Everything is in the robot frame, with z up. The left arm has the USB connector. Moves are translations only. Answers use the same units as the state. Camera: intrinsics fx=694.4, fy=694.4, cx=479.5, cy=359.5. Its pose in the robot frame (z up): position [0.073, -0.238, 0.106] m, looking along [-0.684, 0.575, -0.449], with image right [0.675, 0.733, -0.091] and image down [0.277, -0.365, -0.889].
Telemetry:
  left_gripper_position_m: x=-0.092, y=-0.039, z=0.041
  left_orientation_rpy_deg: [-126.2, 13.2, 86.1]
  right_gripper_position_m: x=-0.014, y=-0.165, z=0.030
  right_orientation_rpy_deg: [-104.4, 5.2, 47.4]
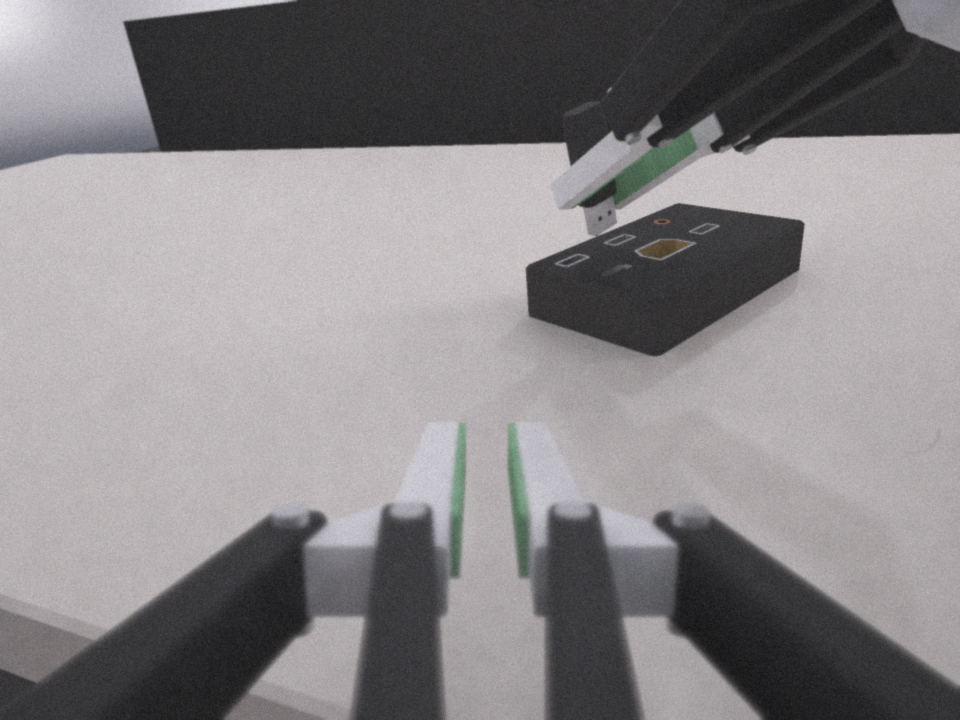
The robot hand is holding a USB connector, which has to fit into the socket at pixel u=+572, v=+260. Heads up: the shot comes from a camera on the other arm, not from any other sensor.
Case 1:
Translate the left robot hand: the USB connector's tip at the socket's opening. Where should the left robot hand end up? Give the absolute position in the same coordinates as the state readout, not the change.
x=-0.100, y=-0.048, z=0.030

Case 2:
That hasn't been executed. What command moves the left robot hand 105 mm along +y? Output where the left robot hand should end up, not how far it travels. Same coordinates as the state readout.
x=-0.092, y=0.066, z=0.041

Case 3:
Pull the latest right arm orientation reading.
[-104.4, 5.2, 47.4]
